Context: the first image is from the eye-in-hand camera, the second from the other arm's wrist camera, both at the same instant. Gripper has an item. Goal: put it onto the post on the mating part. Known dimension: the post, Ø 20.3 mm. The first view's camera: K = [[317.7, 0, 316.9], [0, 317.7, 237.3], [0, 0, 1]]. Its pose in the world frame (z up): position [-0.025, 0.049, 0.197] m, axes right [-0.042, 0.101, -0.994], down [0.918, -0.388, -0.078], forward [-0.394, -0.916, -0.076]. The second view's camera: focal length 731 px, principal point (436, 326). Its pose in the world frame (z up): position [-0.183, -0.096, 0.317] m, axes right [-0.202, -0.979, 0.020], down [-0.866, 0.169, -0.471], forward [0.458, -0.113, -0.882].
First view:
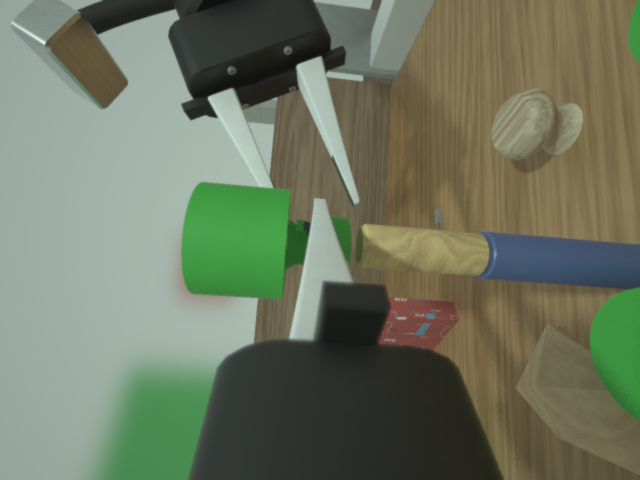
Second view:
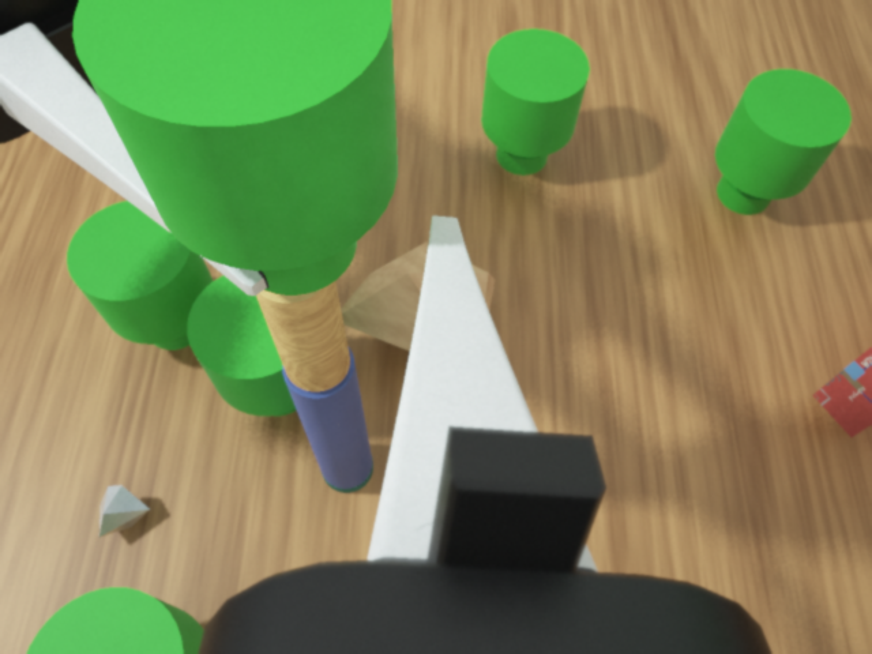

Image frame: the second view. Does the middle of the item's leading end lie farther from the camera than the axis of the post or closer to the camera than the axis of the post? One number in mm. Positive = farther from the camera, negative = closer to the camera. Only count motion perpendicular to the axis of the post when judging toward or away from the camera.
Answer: 1
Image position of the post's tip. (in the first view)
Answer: (359, 245)
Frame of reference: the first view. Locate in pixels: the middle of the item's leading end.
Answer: (345, 248)
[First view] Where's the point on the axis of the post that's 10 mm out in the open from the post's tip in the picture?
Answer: (337, 243)
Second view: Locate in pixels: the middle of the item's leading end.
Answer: (296, 243)
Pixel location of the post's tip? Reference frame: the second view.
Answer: (289, 263)
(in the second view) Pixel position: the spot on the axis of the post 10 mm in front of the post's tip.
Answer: (282, 239)
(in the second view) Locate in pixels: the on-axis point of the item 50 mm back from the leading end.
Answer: (254, 83)
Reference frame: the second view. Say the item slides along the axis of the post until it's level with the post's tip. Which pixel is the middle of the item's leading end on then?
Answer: (299, 257)
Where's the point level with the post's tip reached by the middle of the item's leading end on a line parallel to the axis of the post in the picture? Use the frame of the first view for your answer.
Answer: (357, 249)
